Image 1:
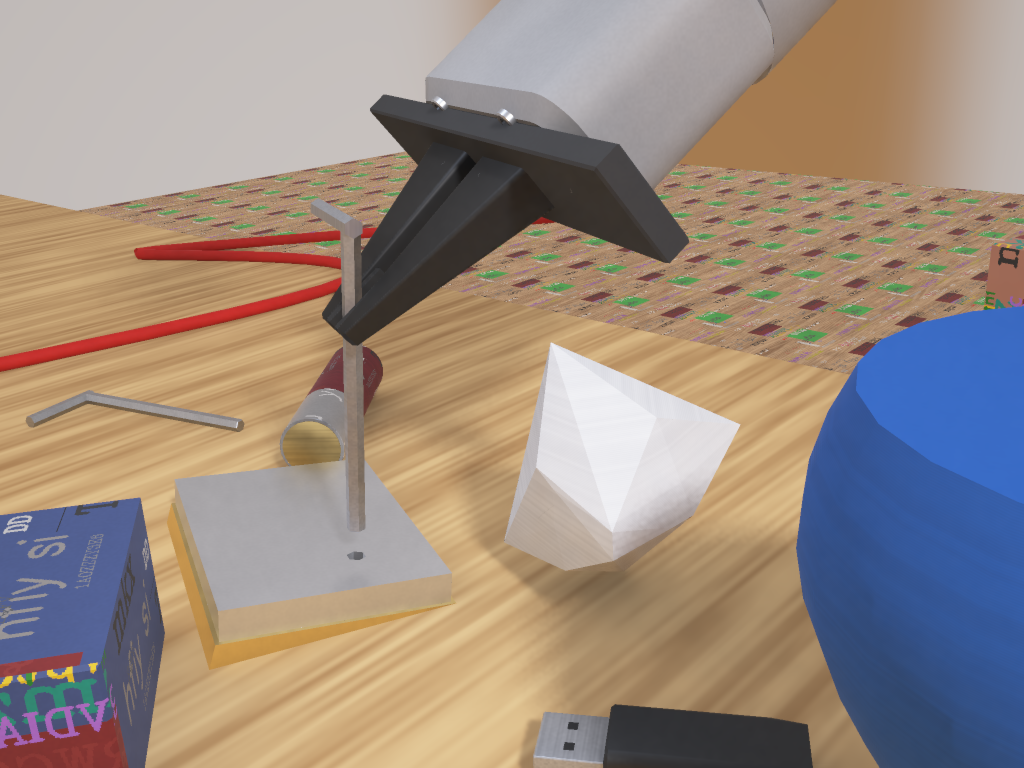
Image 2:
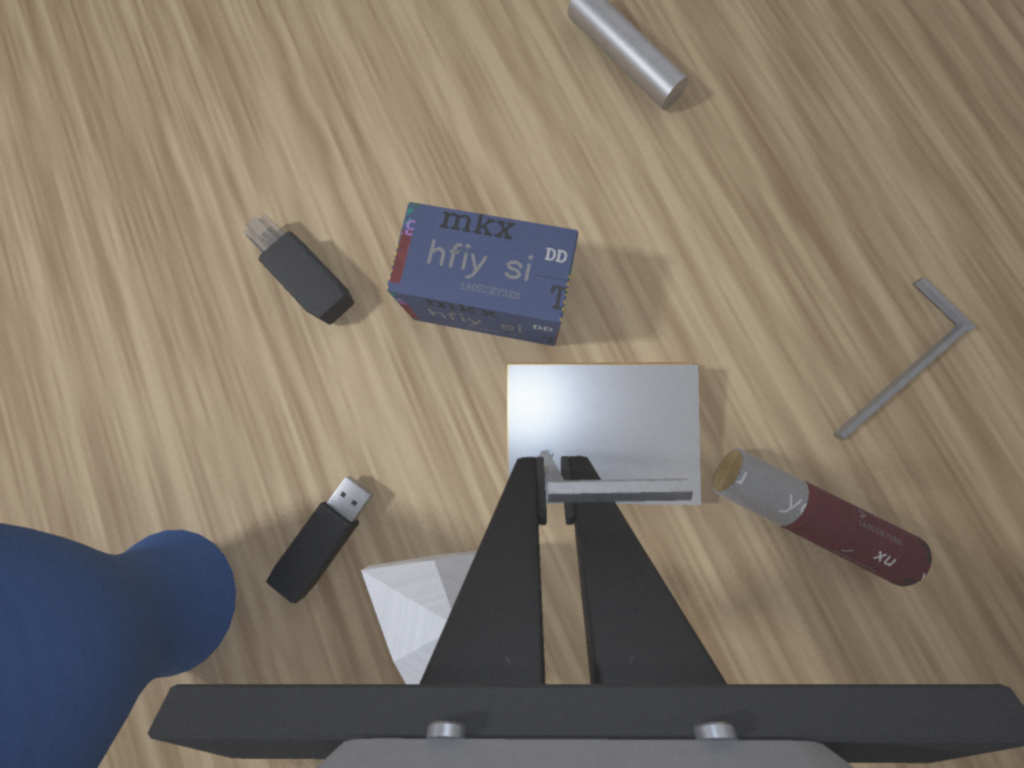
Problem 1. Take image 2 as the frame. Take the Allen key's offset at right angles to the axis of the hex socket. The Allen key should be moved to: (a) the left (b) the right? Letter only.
b
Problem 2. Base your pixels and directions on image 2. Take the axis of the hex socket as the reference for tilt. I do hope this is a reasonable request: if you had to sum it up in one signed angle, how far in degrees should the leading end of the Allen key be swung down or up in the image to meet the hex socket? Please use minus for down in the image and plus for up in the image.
+2°
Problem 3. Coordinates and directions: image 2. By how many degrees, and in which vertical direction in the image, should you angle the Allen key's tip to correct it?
2° up
